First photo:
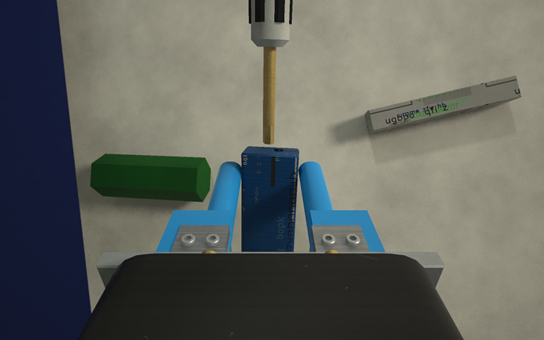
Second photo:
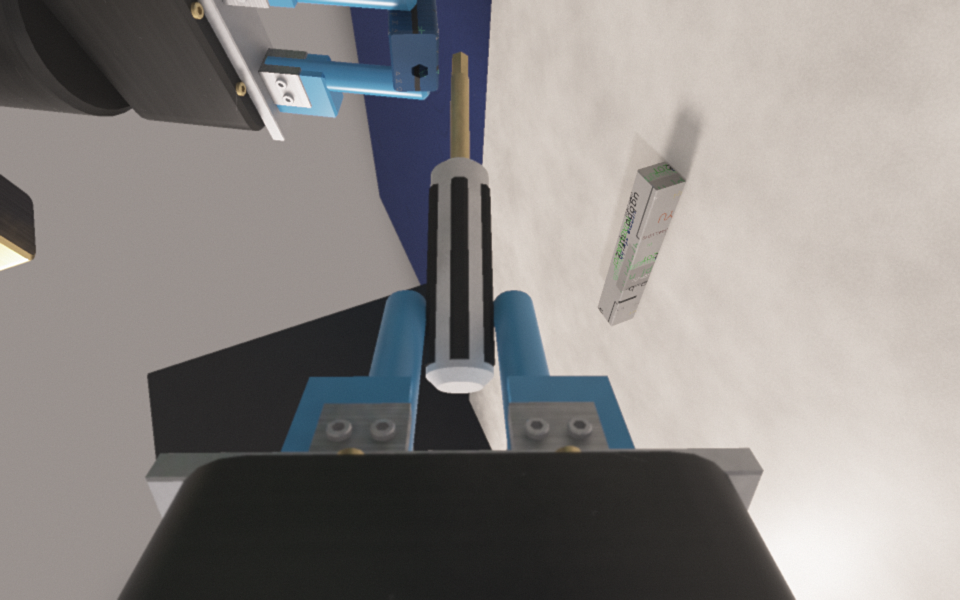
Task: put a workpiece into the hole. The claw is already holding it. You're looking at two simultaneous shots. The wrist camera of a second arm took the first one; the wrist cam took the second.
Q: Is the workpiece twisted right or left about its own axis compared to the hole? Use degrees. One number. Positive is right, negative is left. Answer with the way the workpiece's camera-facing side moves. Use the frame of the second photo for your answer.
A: 4
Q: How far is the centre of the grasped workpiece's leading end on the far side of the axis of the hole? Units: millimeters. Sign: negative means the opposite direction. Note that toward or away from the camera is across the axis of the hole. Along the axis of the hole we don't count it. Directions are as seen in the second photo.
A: -5.0
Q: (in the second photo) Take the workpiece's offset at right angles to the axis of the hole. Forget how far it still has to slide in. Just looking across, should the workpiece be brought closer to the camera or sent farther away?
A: farther away
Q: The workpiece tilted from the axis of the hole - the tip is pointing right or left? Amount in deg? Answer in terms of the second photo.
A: 4° right
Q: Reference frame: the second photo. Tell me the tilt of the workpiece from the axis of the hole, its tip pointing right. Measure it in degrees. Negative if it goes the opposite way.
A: 4
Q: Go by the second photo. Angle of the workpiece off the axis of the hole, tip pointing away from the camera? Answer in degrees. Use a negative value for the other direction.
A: 0
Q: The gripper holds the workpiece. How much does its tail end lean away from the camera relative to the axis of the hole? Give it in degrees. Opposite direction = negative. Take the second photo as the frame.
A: 0
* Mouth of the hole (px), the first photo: (277, 150)
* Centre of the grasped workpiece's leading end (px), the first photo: (268, 143)
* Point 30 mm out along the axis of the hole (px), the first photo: (279, 86)
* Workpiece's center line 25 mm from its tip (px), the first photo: (269, 95)
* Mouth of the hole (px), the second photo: (419, 71)
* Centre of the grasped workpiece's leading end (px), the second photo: (459, 57)
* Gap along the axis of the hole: 0.3 mm
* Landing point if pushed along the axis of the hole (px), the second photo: (459, 57)
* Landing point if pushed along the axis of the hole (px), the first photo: (268, 143)
